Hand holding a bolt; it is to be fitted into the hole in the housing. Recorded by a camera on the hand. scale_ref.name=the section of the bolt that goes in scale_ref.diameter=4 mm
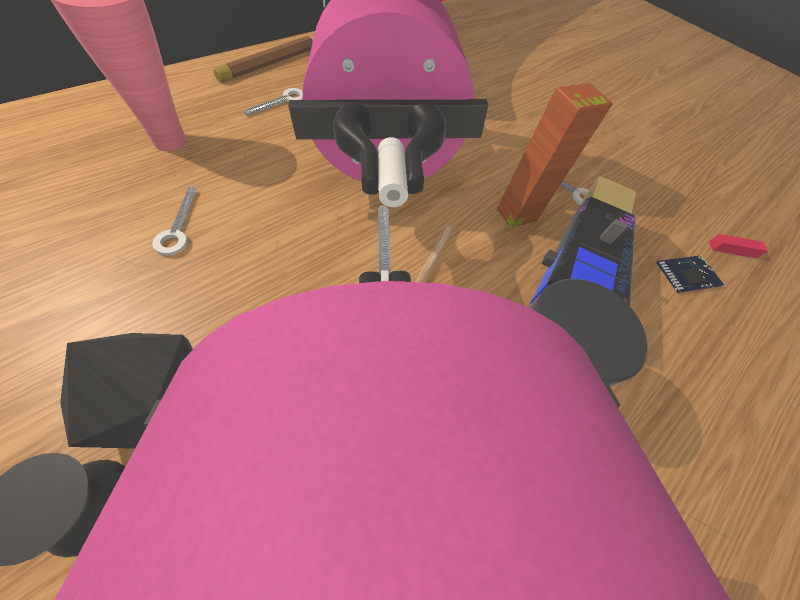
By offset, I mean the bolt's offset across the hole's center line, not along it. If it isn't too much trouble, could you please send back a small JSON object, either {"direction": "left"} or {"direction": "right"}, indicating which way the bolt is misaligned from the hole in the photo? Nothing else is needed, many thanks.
{"direction": "left"}
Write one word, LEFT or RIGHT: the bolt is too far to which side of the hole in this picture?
LEFT
